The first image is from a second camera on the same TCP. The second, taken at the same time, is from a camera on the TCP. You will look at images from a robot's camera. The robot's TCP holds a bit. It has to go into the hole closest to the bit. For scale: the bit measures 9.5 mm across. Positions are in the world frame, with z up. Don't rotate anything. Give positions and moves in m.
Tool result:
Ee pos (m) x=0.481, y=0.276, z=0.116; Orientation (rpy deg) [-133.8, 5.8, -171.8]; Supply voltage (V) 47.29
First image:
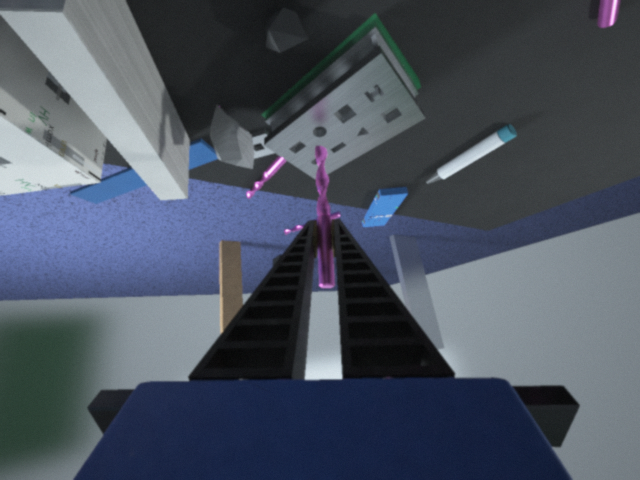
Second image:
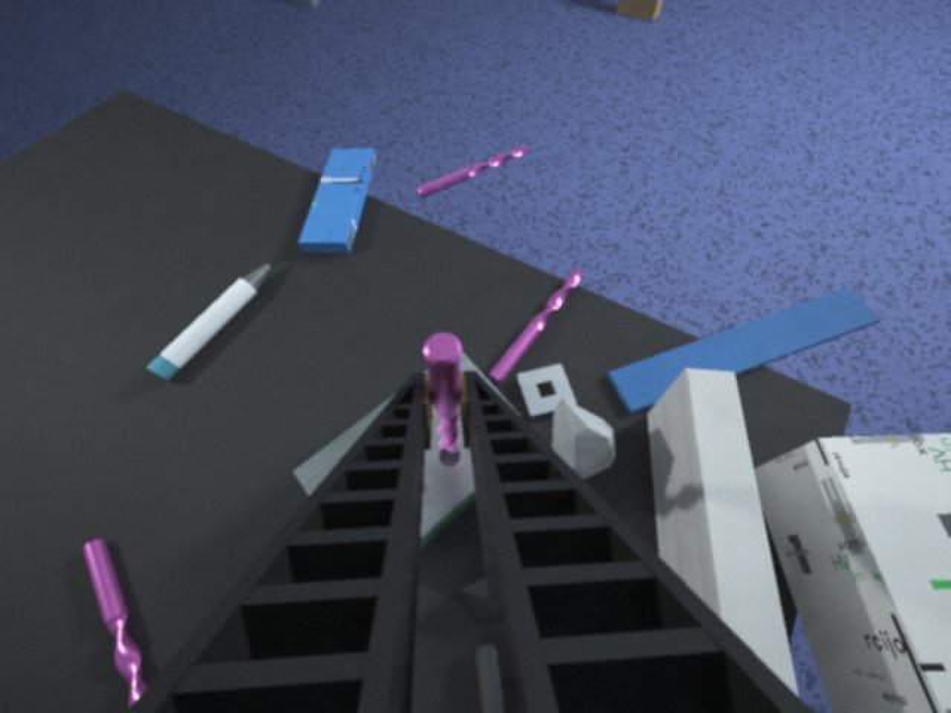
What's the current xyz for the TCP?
x=0.481, y=0.276, z=0.116
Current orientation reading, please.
[-133.8, 5.8, -171.8]
